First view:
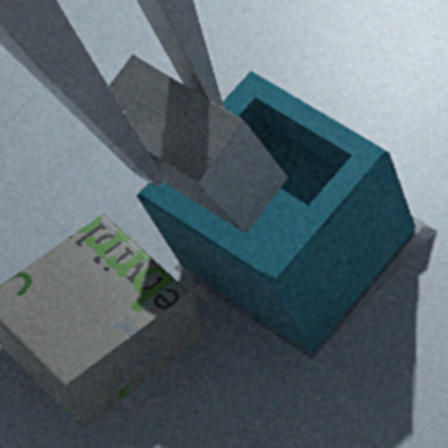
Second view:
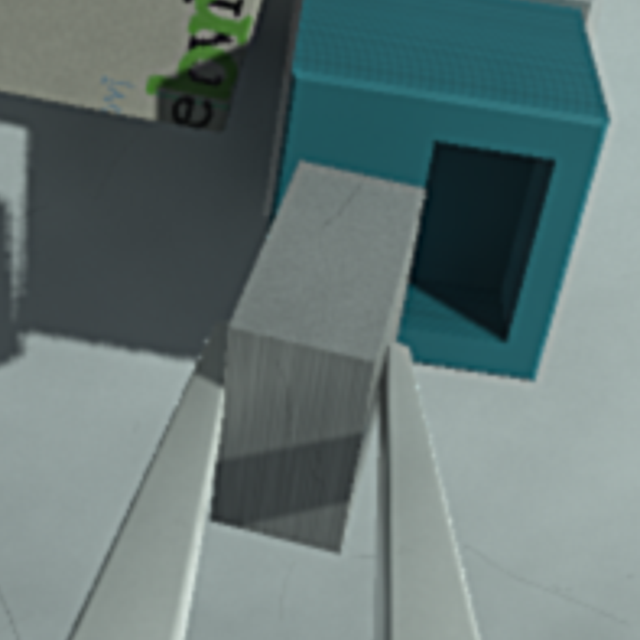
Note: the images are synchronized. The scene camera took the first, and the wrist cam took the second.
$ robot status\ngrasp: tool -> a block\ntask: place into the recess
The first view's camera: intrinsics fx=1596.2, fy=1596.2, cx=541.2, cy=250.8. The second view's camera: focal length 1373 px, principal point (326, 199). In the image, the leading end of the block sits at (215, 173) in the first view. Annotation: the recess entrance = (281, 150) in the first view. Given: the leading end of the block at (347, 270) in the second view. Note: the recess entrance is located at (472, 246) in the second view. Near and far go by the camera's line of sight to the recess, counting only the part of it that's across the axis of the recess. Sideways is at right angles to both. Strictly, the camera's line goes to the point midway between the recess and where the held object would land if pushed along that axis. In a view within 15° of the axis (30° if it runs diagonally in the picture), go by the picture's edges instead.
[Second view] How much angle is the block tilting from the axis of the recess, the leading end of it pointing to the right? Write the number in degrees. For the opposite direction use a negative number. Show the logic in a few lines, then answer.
Leading end at (347, 270)
30 mm back along its center line: (300, 407)
If it were straight, that would be at (338, 401)
The difference has a component of 38.4 px to the left
At about 7.68 px/mm, that's 38.4 / 7.68 = 5.0 mm
Its tail end leans asin(5.0 / 30) = 10° that way, so its leading end points to the right
Final answer: 10

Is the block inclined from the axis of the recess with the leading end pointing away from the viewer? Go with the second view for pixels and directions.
No

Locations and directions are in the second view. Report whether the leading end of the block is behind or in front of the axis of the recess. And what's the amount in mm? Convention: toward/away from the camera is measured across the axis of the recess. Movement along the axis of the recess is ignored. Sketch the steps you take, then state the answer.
The second view: leading end at (347, 270), recess at (472, 246)
The first view: leading end at (215, 173), recess at (281, 150)
Let g be the gap along the axis, d the offset away from the second view's camera, and s the offset to the right in the second view
s ≈ -19.1 mm
In the second view it looks 2.2 mm out along the axis: 0.55 g + 0.83 d + 0.07 s = 2.2
In the first view it looks 1.4 mm out along the axis: 0.58 g - 0.63 d + 0.52 s = 1.4
Solving: g = 14.1 mm, d = -5.1 mm
Final answer: In front, 5.1 mm

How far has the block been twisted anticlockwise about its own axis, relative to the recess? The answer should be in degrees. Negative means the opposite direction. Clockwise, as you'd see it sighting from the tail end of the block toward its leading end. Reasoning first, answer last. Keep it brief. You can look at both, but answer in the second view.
Across its leading end, its midline runs from (288, 256) to (406, 284)
Matched to the recess, that would run from (288, 255) to (406, 285)
So it's rolled about 1° anticlockwise
Final answer: 1
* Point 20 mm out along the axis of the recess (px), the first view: (262, 109)
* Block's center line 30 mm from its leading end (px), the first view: (175, 128)
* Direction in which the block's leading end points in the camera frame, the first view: [0.13, 0.31, 0.94]
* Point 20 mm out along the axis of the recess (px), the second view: (477, 322)
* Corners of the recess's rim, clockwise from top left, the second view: (434, 140), (556, 159), (506, 343), (394, 326)
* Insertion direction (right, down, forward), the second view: [0.05, -0.52, 0.85]
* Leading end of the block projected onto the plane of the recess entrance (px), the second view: (350, 219)
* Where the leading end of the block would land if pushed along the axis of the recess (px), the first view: (230, 200)
